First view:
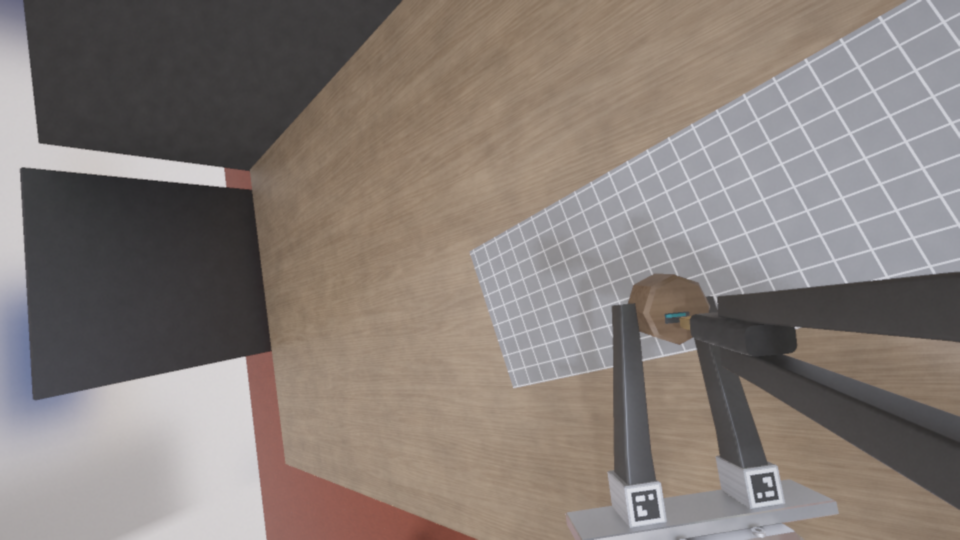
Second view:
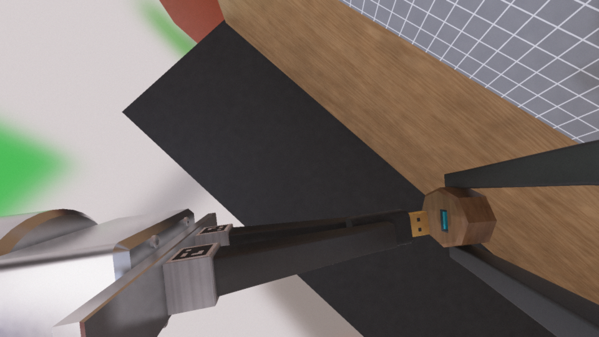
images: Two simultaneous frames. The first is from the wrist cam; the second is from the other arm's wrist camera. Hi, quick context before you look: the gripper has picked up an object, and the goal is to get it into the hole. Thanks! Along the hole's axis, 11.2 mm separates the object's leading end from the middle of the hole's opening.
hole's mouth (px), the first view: [677, 317]
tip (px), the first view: [693, 321]
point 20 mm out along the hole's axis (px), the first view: [707, 324]
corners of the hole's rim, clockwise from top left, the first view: [664, 313], [689, 311], [690, 321], [665, 324]
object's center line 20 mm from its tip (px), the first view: [723, 328]
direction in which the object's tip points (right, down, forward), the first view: [-0.01, 0.02, 1.00]
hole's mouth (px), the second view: [444, 220]
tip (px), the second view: [426, 222]
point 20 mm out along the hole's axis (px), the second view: [411, 223]
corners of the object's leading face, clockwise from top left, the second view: [421, 210], [427, 211], [430, 234], [424, 232]
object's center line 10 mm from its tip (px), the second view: [409, 224]
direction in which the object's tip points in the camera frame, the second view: [0.98, -0.11, 0.15]
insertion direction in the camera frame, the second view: [0.99, -0.03, 0.17]
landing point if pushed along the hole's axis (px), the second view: [444, 220]
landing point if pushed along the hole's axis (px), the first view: [677, 317]
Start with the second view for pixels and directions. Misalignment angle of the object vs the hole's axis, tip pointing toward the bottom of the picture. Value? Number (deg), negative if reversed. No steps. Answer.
-4
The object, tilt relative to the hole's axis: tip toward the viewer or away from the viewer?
toward
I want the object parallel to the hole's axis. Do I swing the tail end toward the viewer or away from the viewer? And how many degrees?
3° toward
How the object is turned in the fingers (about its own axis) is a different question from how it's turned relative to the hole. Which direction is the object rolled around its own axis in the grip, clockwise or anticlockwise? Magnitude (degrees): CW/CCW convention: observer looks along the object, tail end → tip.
2° anticlockwise
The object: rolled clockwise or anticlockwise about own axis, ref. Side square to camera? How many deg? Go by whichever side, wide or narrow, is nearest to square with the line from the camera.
17° clockwise
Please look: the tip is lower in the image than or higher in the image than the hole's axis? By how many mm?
0.0 mm
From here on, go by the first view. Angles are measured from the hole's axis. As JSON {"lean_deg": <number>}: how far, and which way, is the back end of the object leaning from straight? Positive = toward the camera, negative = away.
{"lean_deg": 5}
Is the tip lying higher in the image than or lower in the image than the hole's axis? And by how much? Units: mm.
0.0 mm
